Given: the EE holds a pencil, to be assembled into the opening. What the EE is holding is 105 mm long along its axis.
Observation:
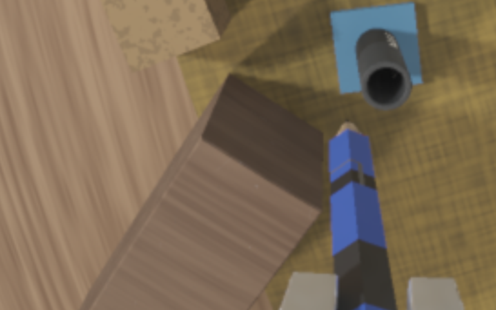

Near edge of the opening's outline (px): [383, 67]
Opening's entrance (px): [386, 86]
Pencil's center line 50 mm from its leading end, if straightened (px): [355, 210]
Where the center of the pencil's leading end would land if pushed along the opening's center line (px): [345, 90]
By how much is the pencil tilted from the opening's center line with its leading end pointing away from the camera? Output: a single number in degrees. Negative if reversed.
0
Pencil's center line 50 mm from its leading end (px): [356, 210]
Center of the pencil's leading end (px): [347, 121]
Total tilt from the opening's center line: 0°
